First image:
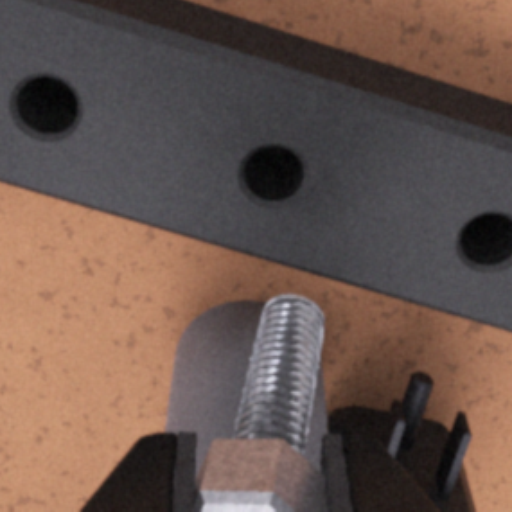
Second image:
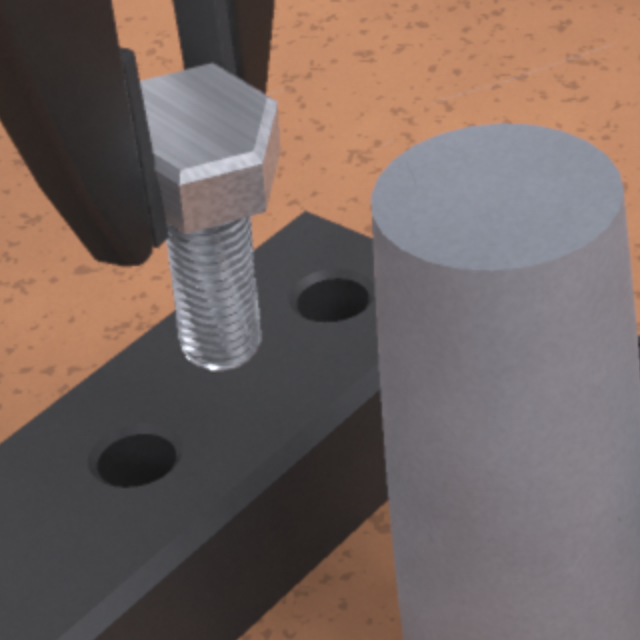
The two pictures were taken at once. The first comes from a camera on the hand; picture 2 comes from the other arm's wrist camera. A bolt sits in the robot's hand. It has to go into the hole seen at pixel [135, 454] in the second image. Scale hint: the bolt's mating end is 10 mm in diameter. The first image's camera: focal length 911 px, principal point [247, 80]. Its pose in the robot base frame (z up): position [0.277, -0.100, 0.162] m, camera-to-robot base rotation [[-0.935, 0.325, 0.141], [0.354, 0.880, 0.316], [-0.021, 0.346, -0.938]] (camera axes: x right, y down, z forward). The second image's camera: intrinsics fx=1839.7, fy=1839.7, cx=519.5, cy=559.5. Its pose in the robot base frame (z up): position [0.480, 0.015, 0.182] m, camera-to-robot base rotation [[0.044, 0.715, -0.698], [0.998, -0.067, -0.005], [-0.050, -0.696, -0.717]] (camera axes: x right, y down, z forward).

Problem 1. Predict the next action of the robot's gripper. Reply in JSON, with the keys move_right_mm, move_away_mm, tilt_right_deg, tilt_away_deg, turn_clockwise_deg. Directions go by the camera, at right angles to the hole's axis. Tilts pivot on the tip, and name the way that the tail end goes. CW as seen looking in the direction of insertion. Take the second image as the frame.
{"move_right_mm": -13.7, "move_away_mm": 5.5, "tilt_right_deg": -3, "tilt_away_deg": 14, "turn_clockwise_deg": 0}
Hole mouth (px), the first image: [273, 176]
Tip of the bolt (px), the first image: [294, 316]
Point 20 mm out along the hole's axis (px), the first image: [274, 236]
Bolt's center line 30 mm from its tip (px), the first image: [260, 485]
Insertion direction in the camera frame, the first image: [0.02, -0.35, 0.94]
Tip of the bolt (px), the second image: [220, 340]
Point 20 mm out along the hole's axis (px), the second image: [102, 334]
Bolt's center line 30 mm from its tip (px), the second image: [201, 167]
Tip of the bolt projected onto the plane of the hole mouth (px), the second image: [245, 458]
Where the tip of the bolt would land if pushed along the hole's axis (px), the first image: [291, 250]
